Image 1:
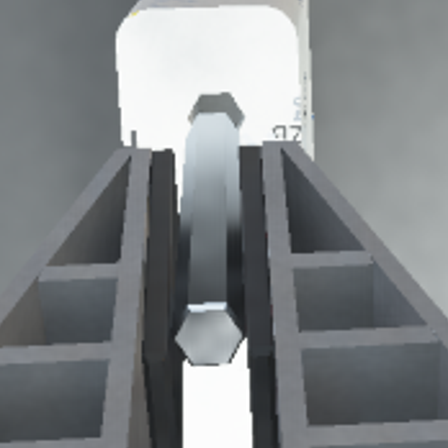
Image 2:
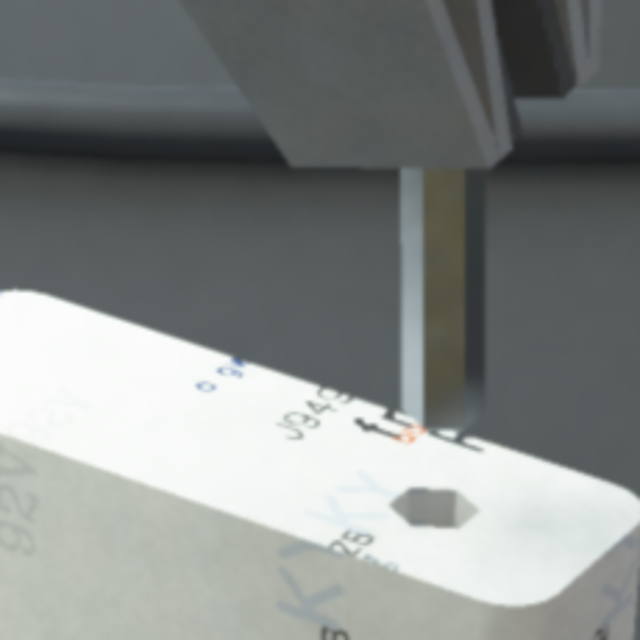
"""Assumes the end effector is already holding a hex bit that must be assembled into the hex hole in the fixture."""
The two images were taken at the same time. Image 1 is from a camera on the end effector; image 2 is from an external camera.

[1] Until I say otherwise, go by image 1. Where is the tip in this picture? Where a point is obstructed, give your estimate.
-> (213, 135)
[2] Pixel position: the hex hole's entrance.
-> (216, 117)
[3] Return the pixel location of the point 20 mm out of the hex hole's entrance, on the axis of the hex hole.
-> (193, 182)
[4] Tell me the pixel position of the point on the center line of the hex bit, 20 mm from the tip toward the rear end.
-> (211, 209)
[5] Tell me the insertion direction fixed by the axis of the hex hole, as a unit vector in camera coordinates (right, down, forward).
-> [0.09, -0.21, 0.97]
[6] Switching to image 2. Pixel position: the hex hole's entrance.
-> (434, 507)
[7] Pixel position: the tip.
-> (443, 414)
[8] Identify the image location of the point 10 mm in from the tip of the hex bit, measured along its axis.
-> (443, 283)
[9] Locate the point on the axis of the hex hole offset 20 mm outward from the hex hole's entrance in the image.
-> (453, 236)
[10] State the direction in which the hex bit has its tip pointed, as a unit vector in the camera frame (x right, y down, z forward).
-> [0.05, 0.90, 0.43]
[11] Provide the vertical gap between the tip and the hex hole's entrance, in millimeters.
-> 7 mm
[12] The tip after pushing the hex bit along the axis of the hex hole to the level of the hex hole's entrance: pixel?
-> (436, 512)
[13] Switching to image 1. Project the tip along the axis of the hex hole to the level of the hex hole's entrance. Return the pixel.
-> (220, 113)
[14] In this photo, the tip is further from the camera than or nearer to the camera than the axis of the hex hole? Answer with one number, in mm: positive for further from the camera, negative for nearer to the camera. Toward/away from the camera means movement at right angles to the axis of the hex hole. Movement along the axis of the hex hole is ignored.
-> -1
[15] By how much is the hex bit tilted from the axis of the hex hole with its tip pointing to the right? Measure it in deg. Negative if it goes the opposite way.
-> -6
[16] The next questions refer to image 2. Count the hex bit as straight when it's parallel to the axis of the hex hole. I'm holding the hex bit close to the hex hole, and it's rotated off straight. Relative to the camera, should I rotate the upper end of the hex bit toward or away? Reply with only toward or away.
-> away
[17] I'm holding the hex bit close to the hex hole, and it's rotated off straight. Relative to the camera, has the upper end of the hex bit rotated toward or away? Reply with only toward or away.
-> toward
